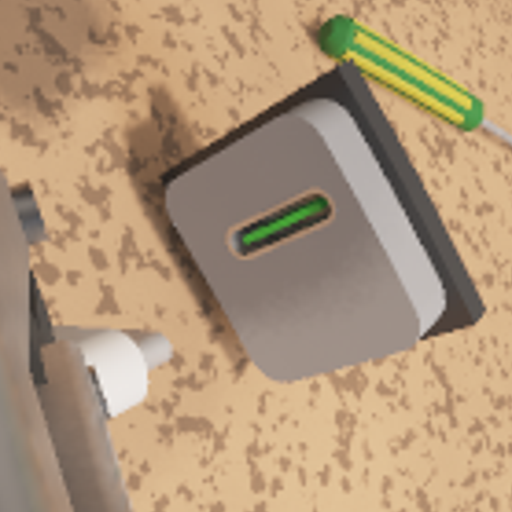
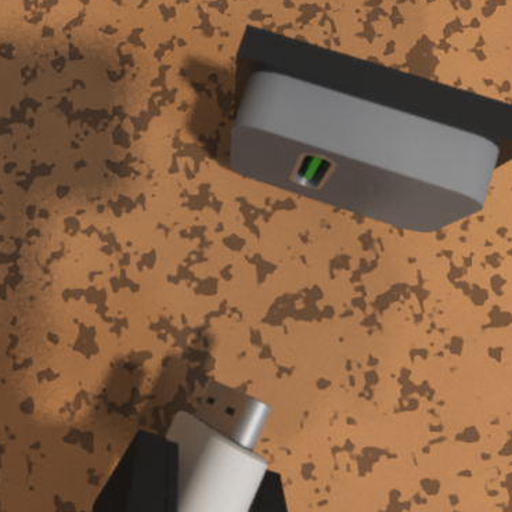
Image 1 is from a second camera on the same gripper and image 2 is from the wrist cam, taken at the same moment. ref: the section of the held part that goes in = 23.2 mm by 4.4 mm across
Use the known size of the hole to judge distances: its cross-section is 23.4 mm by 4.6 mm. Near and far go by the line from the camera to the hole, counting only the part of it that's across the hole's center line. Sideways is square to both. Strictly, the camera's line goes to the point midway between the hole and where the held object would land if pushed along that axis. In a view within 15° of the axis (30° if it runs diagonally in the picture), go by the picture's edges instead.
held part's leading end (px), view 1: (107, 342)
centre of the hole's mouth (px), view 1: (278, 225)
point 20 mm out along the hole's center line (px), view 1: (205, 276)
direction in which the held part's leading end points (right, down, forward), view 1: [0.71, -0.31, 0.63]
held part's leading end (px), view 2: (239, 392)
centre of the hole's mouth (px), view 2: (311, 172)
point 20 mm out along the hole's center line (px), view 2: (277, 277)
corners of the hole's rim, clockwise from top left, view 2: (306, 153), (333, 161), (315, 188), (293, 181)
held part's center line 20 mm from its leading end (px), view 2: (187, 504)
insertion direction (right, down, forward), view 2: [0.33, -0.93, 0.17]
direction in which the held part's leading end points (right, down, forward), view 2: [0.45, -0.85, 0.26]
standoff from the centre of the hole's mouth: 40.7 mm
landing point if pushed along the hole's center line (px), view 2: (310, 174)
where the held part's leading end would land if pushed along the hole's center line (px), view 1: (273, 228)

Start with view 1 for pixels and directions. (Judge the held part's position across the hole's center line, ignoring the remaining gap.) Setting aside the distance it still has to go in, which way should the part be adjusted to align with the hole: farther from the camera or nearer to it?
Nearer

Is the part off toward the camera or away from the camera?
away from the camera

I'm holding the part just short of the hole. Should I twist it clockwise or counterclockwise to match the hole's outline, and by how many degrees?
Counterclockwise, 19 degrees.

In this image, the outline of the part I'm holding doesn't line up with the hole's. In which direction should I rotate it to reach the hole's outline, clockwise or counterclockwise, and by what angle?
Counterclockwise, 19°.

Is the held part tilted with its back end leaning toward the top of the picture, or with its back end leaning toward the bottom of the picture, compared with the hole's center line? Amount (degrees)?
up, 6°

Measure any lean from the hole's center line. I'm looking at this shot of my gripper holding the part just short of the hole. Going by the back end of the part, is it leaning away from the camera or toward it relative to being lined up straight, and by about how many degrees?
Toward the camera, 7°

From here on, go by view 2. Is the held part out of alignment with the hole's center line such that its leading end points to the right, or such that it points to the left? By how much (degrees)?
right, 7°
